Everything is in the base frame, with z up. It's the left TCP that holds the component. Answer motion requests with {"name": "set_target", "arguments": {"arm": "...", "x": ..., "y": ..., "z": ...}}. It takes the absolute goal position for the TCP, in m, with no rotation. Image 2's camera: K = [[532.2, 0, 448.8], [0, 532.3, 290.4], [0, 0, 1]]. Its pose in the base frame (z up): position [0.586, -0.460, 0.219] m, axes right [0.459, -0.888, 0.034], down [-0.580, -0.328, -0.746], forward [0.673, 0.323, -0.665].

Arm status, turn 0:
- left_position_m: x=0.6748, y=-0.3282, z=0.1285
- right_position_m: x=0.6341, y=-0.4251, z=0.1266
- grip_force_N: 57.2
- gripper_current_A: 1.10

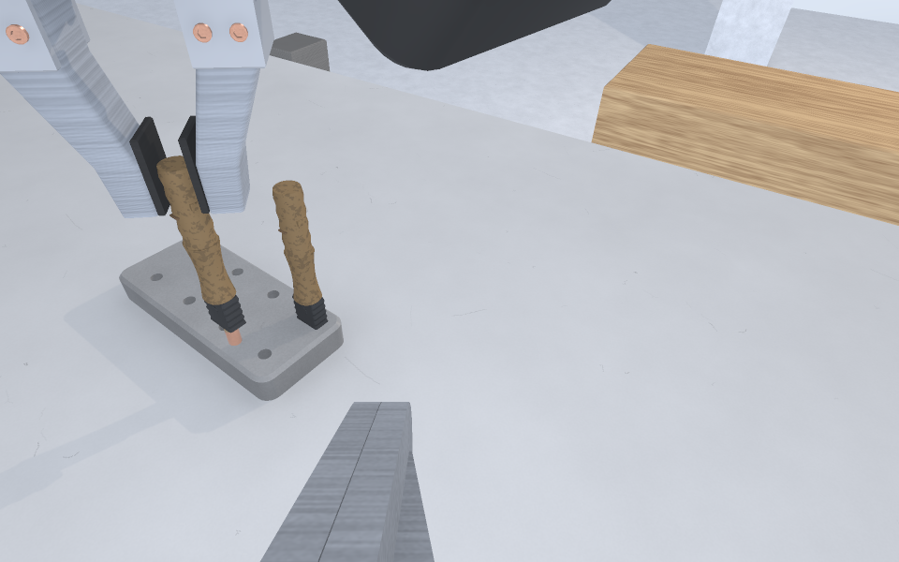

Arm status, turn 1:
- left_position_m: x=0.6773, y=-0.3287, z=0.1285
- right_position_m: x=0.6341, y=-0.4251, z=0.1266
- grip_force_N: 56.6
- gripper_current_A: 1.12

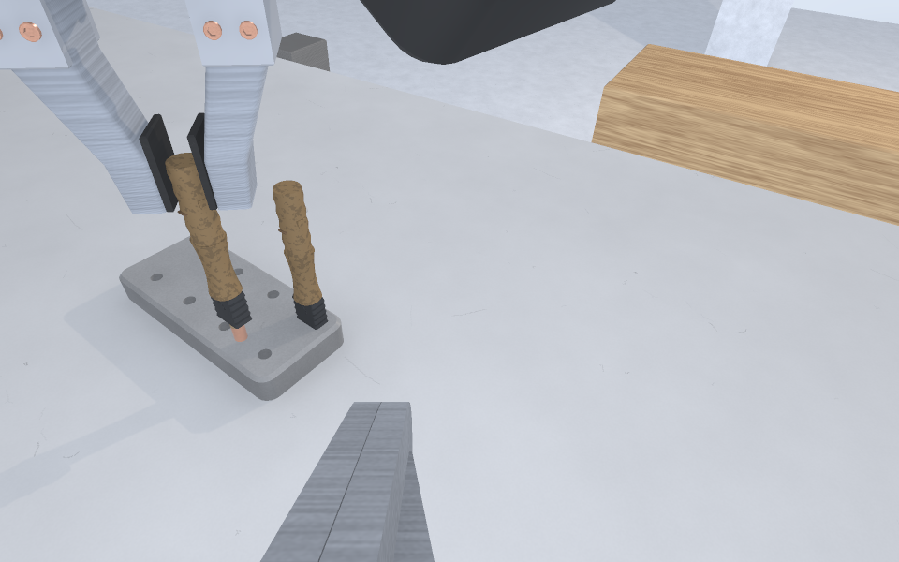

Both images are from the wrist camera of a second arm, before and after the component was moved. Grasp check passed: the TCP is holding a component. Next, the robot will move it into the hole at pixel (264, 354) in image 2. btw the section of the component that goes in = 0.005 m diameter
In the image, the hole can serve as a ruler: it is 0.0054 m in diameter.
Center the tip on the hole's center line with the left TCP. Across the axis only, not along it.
{"name": "set_target", "arguments": {"arm": "left", "x": 0.6801, "y": -0.3356, "z": 0.1285}}
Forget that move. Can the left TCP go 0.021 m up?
{"name": "set_target", "arguments": {"arm": "left", "x": 0.6773, "y": -0.3287, "z": 0.1495}}
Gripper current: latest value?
1.12 A
